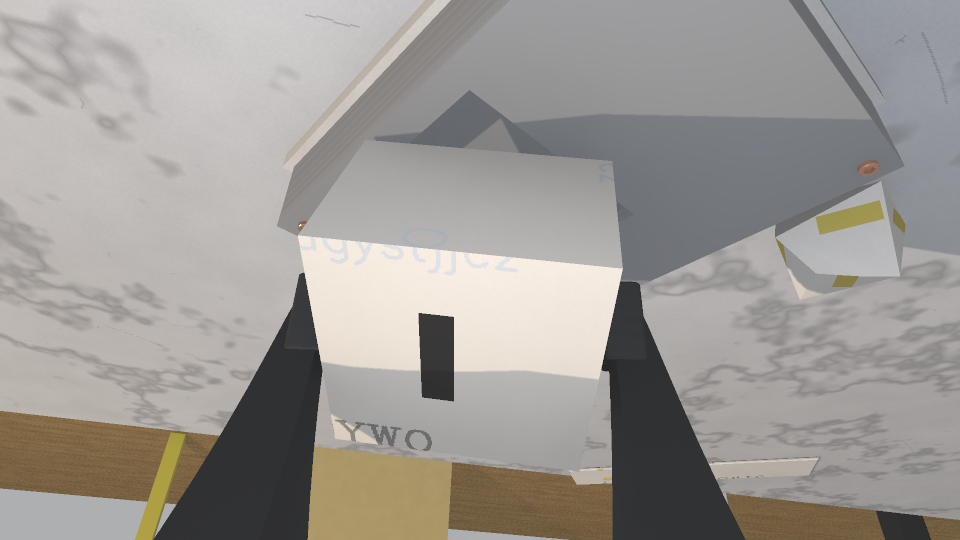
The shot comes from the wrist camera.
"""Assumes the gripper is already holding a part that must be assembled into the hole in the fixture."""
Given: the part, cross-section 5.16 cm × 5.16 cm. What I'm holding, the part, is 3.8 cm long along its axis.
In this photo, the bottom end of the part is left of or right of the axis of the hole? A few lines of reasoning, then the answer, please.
Leading end at (482, 252), hole at (478, 215)
Gap along the axis ≈ 12.3 mm
Pushed straight in, it lands at (484, 211)
Its miss has a component of 5.2 px right
Scale that way ≈ 4.06 px/mm
Offset = 5.2 / 4.06 = 1.3 mm
=> right

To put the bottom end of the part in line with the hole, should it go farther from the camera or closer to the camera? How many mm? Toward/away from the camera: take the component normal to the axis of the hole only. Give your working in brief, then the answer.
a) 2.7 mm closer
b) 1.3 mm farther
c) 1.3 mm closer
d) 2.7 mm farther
Leading end at (482, 252), hole at (478, 215)
Gap along the axis ≈ 12.3 mm
Pushed straight in, it lands at (484, 211)
Its miss has a component of 3.4 px closer to the camera
Scale that way ≈ 2.61 px/mm
Offset = 3.4 / 2.61 = 1.3 mm
=> b

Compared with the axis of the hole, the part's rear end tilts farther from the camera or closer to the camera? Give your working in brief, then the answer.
If it were straight, the part would be seen about 54° from end-on
It's seen about 35° from end-on
Its rear end leans 54 - 35 = 19° closer to the camera, so its leading end points farther from the camera
=> closer

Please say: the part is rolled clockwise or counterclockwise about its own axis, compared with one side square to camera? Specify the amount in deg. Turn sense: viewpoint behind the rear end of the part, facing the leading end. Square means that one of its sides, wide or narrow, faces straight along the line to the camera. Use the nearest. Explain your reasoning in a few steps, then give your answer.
Across its leading end, its midline runs from (374, 241) to (593, 263)
Square to the camera, that would run from (374, 227) to (590, 277)
So it's rolled about 9° counterclockwise
=> counterclockwise, 9°

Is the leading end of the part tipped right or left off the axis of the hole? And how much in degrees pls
right, 6°

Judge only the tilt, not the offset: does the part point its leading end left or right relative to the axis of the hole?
right

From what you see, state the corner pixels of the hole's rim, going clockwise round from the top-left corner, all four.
(327, 215), (469, 89), (634, 214), (484, 295)

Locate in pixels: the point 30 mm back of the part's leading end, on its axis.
(461, 339)

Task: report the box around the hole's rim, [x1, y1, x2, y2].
[327, 89, 634, 295]

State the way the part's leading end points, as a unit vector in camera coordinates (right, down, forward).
[0.14, -0.59, 0.80]

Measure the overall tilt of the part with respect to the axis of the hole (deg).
20°
